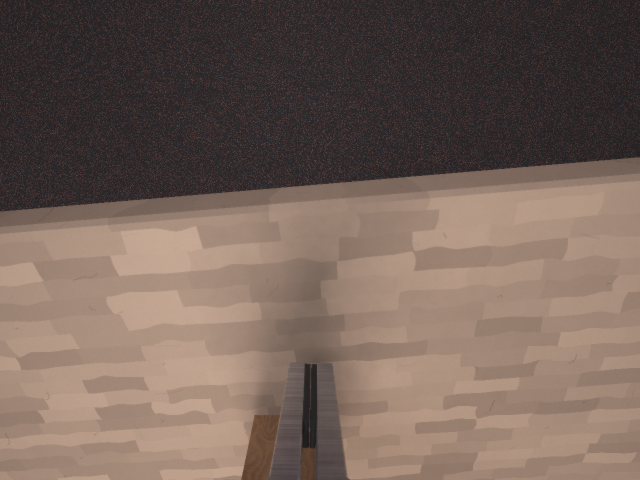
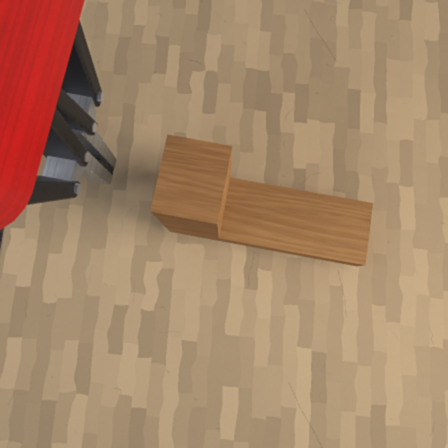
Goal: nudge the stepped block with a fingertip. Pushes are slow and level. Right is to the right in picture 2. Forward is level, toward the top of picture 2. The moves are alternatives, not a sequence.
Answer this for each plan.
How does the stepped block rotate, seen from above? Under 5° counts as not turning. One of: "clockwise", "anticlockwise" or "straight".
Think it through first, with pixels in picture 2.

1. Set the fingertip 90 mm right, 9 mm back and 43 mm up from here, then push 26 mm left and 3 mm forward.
Center of mass: [235, 206]
Path: [269, 160] to [212, 153]
Looking along the push, its line passes 16 mm right of the center of mass.
Pushing on the right turns it counterclockwise.
Answer: anticlockwise

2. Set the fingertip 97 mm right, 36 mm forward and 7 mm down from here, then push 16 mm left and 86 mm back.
Center of mass: [235, 206]
Path: [268, 117] to [243, 259]
Looking along the push, its line passes 10 mm left of the center of mass.
Pushing on the left turns it clockwise.
Answer: clockwise
